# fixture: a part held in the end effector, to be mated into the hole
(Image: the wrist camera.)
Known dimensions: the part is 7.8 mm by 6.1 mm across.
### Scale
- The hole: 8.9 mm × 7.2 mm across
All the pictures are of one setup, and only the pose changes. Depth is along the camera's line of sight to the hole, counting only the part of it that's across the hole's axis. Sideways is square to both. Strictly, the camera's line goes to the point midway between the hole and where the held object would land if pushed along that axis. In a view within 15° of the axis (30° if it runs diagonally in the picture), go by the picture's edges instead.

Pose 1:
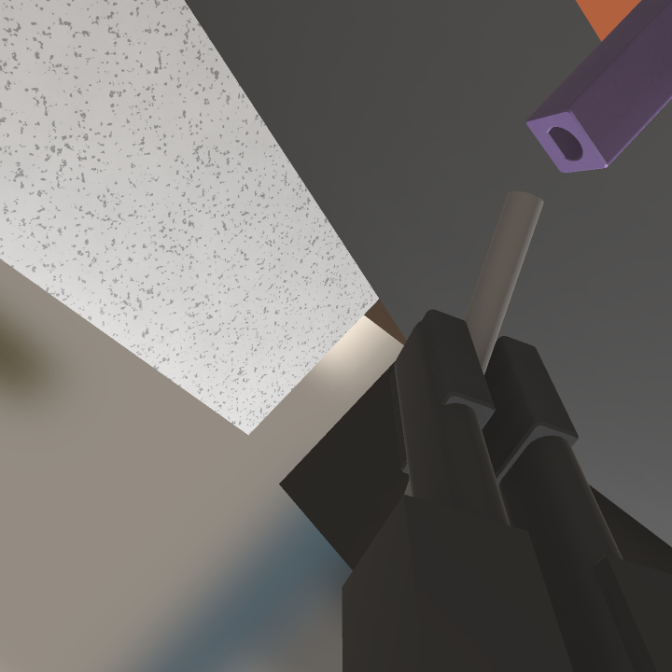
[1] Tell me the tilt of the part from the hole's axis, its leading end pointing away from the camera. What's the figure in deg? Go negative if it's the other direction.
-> -6
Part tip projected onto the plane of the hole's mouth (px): (564,156)

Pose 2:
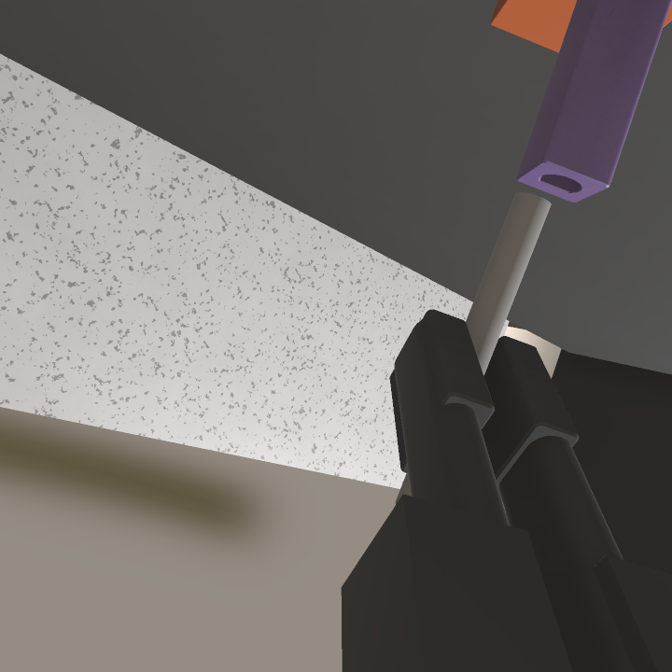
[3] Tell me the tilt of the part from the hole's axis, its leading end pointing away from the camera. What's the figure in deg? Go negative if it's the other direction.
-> -4
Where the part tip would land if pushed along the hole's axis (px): (541,175)

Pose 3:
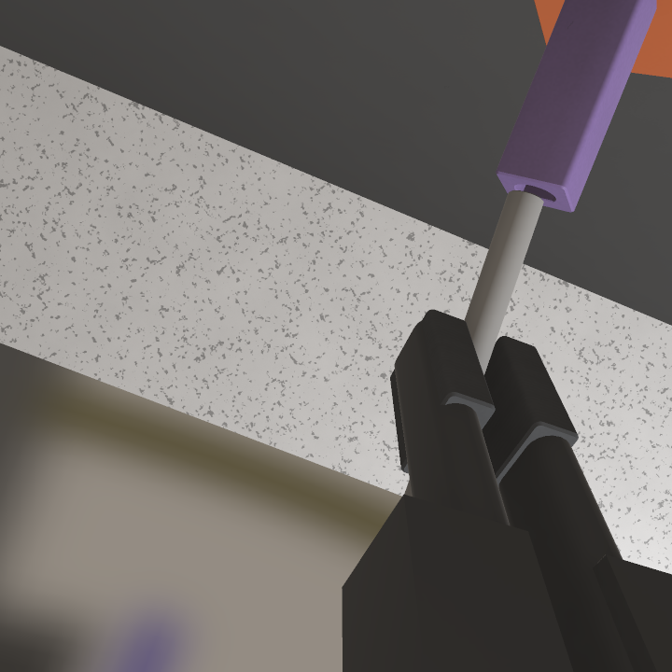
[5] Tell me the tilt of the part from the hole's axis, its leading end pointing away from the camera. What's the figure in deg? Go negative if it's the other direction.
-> 1
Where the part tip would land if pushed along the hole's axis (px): (528,190)

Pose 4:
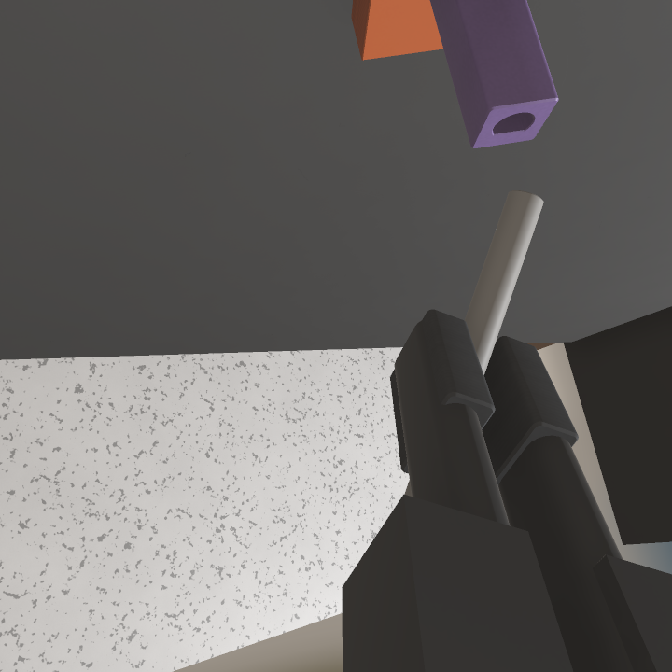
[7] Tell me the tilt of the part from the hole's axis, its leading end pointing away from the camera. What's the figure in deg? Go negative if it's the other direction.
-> -1
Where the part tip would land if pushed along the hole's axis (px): (507,135)

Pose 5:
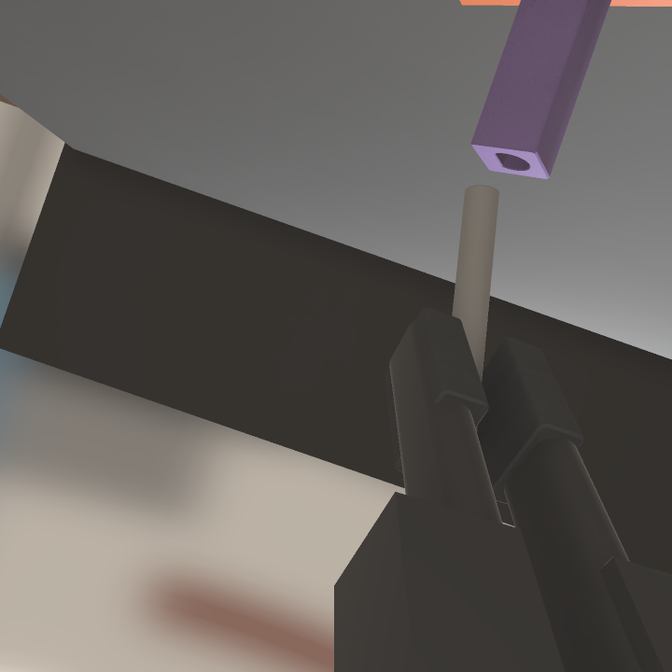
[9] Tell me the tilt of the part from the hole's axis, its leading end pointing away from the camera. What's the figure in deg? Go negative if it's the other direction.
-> 6
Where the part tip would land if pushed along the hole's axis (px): (495,152)

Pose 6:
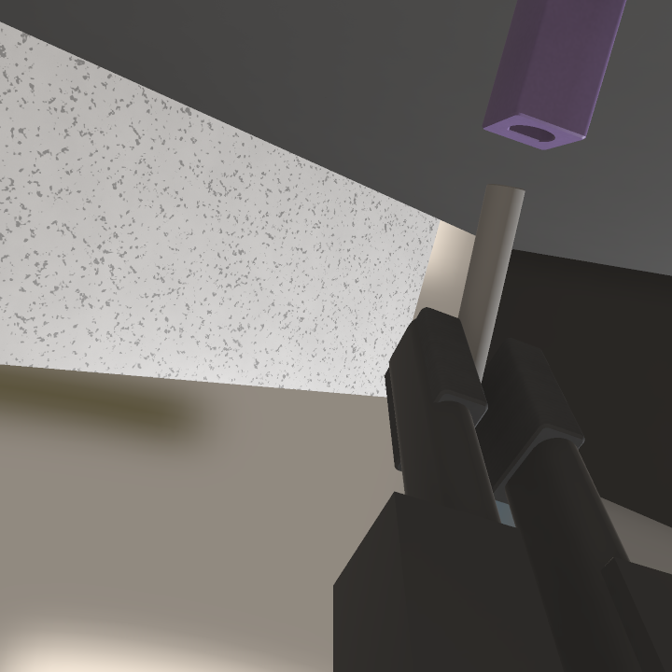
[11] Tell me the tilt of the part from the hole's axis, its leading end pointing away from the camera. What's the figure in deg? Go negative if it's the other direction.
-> -7
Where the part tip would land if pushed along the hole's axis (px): (520,137)
